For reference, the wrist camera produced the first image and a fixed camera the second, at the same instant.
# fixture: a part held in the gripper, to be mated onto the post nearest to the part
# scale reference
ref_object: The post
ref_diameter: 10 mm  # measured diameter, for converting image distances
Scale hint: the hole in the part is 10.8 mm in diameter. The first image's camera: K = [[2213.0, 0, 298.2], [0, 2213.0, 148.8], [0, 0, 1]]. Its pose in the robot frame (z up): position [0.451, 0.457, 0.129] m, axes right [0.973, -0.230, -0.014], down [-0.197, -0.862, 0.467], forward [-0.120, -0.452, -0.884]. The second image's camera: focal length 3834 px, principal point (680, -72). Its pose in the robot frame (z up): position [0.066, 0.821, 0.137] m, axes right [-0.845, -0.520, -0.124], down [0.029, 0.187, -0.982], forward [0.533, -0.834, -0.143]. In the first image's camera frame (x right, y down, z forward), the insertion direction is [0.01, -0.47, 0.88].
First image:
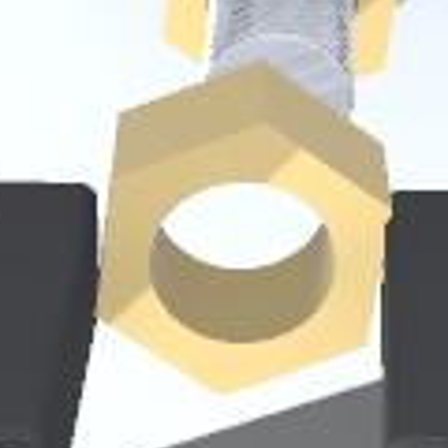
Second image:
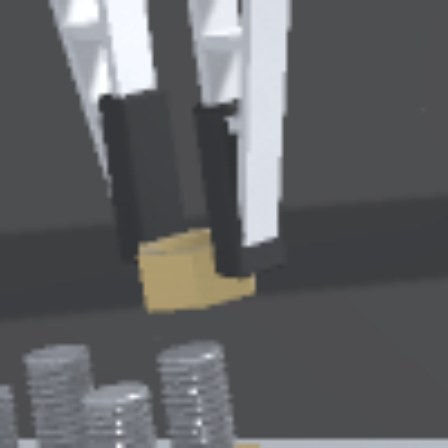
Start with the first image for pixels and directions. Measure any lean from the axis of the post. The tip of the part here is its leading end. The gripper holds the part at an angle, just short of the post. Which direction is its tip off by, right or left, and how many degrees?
Left, 2.7 degrees
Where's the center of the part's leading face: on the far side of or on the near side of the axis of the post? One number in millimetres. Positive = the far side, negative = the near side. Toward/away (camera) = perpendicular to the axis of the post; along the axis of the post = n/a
2
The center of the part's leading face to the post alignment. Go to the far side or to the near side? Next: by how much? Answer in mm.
2 mm to the near side
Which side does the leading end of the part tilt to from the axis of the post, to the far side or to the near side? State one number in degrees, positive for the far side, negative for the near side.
0.2
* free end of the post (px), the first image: (276, 102)
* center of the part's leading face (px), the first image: (241, 193)
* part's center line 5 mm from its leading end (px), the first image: (241, 234)
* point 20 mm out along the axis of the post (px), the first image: (268, 263)
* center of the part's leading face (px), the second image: (202, 296)
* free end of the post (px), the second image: (189, 351)
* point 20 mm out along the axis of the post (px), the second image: (170, 220)
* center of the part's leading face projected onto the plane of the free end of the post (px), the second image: (209, 348)
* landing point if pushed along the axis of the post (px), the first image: (245, 133)
